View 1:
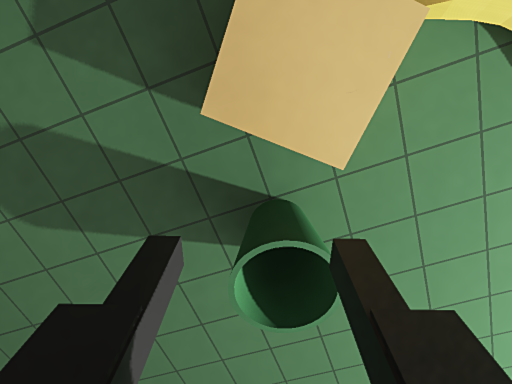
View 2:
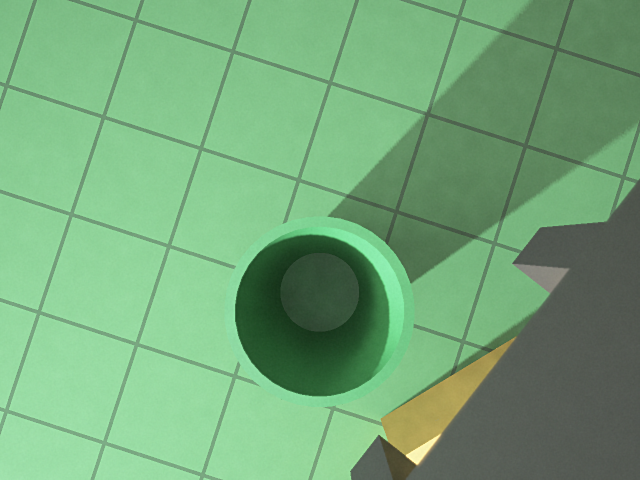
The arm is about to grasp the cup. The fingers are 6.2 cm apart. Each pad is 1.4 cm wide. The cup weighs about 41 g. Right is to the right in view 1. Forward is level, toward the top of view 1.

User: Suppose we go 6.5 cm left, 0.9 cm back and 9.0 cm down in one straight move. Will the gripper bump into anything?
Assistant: Yes
